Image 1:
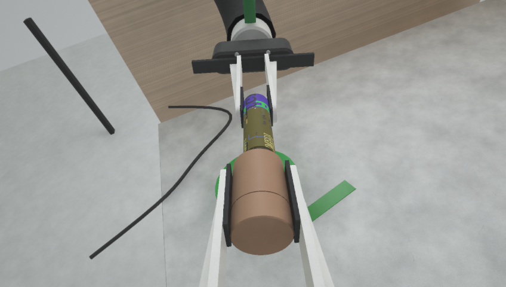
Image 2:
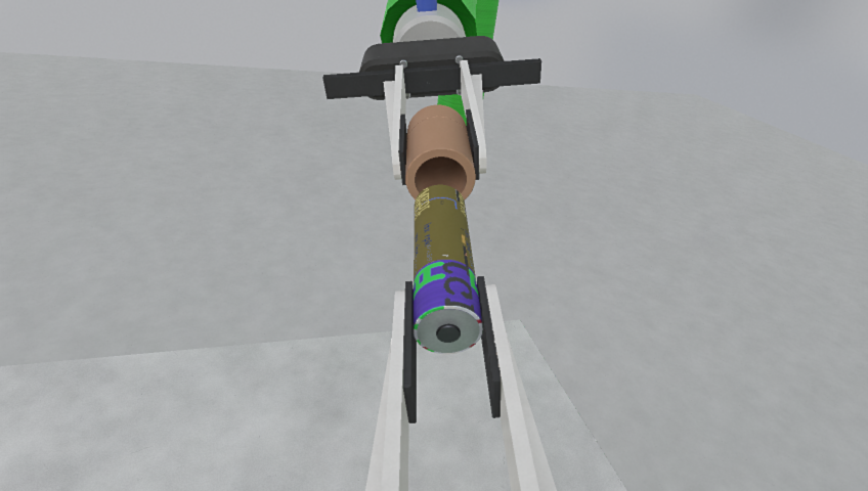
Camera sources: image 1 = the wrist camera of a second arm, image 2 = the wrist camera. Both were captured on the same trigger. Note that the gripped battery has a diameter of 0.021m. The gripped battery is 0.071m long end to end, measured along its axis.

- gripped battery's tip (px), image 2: (439, 206)
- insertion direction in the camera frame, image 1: [0.03, 0.60, -0.80]
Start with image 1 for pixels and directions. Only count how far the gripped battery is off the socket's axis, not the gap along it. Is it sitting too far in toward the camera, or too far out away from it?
Too far out away from it
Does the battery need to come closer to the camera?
Yes.
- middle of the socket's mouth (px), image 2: (440, 180)
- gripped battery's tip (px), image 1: (259, 159)
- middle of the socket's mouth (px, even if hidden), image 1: (258, 168)
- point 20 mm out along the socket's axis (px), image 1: (256, 147)
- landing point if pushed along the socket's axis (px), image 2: (438, 189)
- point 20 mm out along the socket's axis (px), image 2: (442, 205)
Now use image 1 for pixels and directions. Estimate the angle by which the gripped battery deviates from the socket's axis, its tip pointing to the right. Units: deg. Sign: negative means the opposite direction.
0
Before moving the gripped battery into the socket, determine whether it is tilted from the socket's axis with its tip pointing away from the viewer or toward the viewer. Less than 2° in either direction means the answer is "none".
none
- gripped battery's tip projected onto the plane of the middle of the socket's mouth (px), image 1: (260, 173)
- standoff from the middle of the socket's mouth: 13.5 mm
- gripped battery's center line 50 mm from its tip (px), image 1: (256, 117)
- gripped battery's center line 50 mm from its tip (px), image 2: (445, 287)
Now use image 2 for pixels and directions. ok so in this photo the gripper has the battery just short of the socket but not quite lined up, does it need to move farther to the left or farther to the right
farther to the right
